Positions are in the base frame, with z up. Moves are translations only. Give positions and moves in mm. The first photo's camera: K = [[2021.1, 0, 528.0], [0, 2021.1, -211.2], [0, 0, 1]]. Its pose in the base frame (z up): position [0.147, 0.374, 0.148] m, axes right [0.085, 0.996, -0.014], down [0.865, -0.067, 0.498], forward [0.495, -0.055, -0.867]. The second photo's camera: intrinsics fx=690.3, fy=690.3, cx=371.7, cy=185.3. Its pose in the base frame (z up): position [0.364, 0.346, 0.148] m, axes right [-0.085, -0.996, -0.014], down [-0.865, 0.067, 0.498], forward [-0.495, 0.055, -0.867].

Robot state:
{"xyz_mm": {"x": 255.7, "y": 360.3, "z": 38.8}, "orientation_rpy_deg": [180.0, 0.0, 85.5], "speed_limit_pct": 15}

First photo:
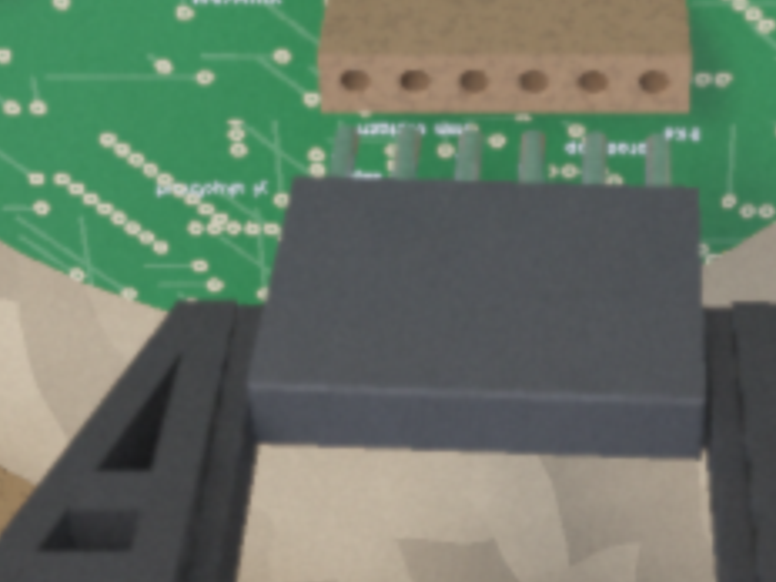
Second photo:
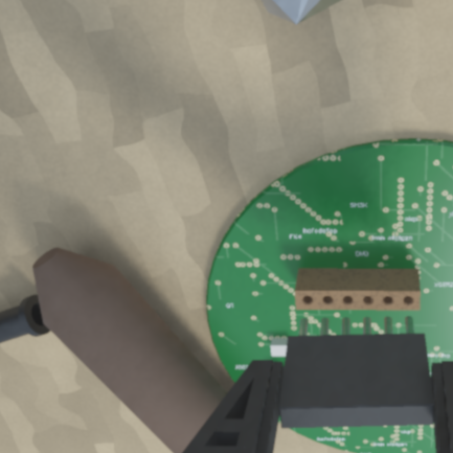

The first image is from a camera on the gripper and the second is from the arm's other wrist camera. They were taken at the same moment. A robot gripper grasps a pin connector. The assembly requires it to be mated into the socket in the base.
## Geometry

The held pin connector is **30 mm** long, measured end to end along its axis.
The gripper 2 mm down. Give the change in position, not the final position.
{"x": 0.0, "y": 0.0, "z": -2.0}

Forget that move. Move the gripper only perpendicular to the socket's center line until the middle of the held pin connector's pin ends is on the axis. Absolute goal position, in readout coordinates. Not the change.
{"x": 255.8, "y": 360.3, "z": 38.8}

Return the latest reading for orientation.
[180.0, 0.0, 85.5]
